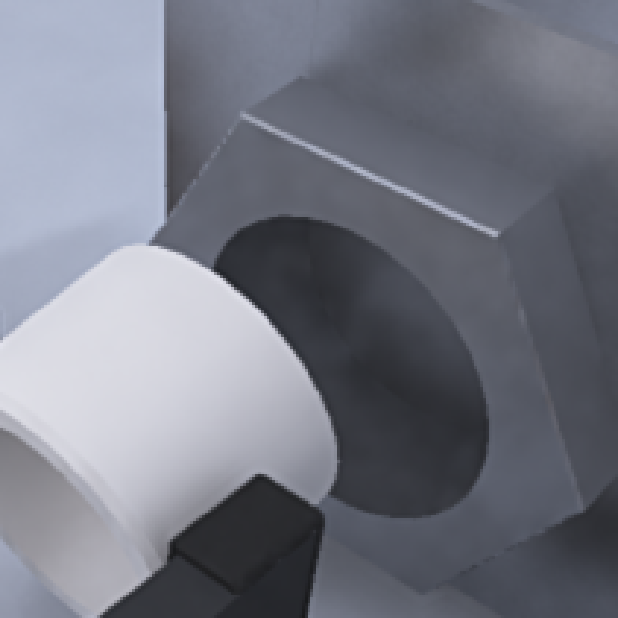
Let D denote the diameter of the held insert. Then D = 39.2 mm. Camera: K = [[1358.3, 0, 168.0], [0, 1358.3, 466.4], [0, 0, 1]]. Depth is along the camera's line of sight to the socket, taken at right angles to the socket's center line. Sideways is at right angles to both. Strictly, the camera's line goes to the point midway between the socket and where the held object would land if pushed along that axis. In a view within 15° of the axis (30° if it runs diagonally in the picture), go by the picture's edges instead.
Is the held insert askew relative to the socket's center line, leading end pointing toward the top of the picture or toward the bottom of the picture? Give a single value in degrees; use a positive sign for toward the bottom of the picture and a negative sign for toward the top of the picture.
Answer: -2.9
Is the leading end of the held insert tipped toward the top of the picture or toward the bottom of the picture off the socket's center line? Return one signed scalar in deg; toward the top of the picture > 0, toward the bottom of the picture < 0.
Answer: 2.9
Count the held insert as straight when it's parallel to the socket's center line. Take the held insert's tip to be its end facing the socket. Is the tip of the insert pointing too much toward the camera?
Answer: Yes
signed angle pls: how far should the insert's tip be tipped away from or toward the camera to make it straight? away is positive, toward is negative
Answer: +7.4°
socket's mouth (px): [338, 374]
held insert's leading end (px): [211, 381]
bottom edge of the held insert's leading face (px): [317, 501]
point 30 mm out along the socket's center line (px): [183, 503]
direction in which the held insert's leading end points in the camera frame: [0.68, -0.61, 0.40]
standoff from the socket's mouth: 16.8 mm
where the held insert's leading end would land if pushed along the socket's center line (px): [297, 314]
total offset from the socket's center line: 9.4 mm
